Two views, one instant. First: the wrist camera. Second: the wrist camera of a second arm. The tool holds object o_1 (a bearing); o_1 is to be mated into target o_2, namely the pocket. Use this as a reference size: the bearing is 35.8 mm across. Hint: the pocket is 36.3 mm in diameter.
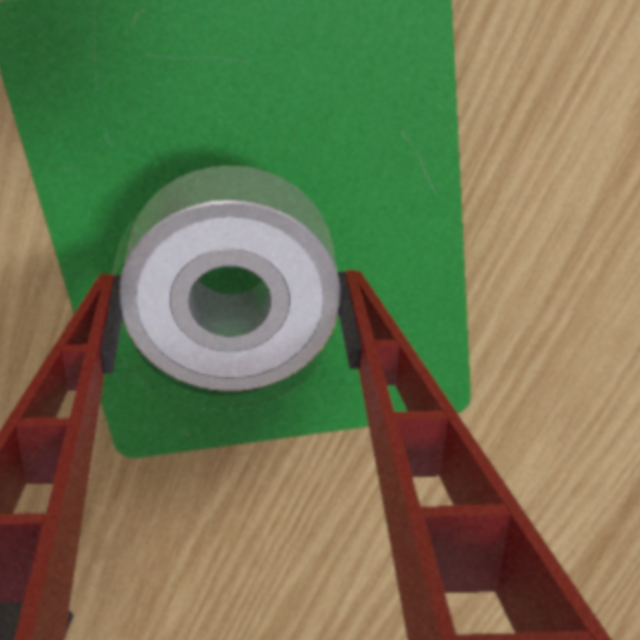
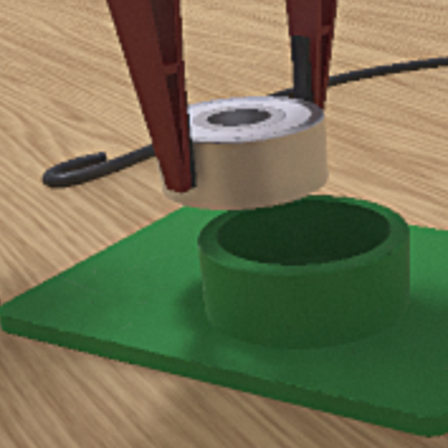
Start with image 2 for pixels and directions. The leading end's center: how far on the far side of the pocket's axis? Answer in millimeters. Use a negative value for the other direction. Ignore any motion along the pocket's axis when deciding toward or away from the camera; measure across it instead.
12.5
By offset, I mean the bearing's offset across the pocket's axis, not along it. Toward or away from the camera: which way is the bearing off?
Away from the camera
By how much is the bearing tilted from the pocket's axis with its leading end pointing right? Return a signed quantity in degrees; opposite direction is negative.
1
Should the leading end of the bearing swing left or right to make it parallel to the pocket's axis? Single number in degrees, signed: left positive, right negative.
1
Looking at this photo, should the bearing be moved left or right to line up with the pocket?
It should be moved right.
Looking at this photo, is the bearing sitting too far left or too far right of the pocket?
It's sitting too far left.
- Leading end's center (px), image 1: [230, 261]
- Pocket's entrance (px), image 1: [222, 319]
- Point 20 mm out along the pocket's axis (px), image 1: [221, 382]
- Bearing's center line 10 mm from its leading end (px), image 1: [230, 290]
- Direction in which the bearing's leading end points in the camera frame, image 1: [0.00, -0.51, 0.86]
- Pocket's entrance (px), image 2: [304, 230]
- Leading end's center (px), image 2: [245, 180]
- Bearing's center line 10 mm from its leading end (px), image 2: [241, 135]
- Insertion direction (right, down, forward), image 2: [0.02, 0.89, 0.46]
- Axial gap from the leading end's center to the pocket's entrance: 7.4 mm
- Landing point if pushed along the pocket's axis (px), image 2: [248, 212]
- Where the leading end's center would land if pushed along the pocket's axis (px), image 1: [230, 241]
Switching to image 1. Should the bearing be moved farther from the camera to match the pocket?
Yes
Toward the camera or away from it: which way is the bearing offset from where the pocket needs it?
Toward
